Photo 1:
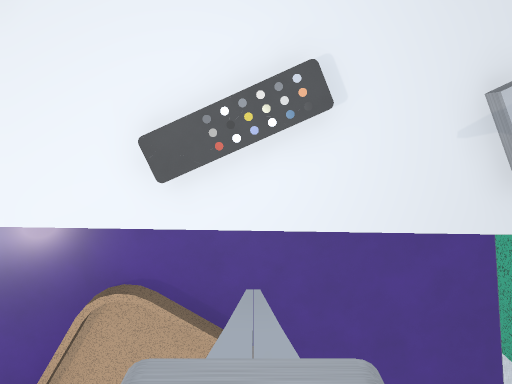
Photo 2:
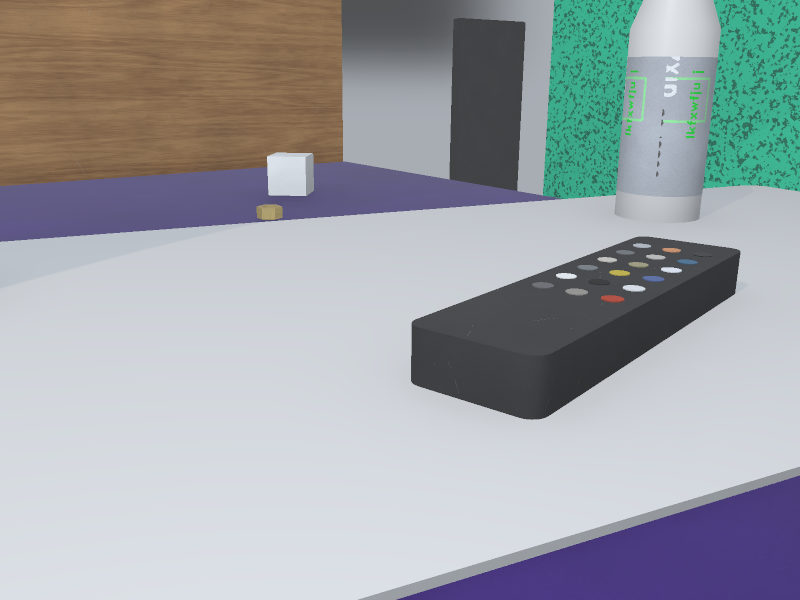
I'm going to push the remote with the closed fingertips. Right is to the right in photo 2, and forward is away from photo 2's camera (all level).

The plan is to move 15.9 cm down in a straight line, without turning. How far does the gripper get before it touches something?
All the way
